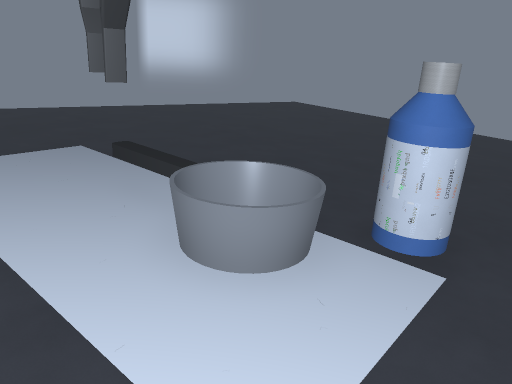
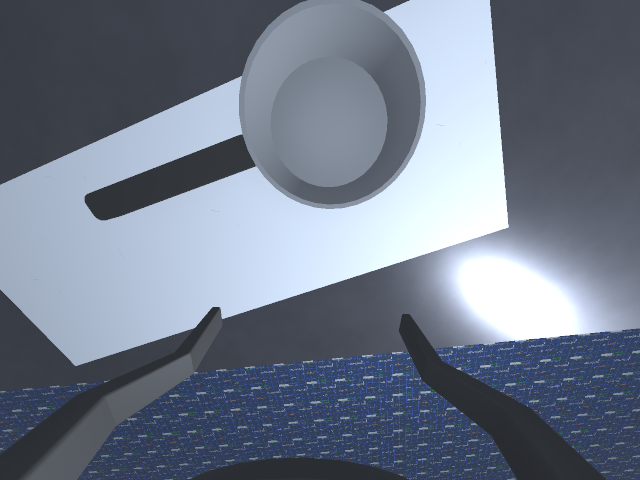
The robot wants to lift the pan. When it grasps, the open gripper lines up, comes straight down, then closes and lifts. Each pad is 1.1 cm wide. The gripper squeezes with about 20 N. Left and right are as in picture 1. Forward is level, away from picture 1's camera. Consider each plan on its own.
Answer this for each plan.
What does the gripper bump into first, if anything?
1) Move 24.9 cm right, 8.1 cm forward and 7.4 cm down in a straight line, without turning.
The bottle
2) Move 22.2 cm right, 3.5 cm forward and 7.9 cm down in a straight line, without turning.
The bottle
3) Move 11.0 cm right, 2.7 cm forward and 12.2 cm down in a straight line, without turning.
The pan
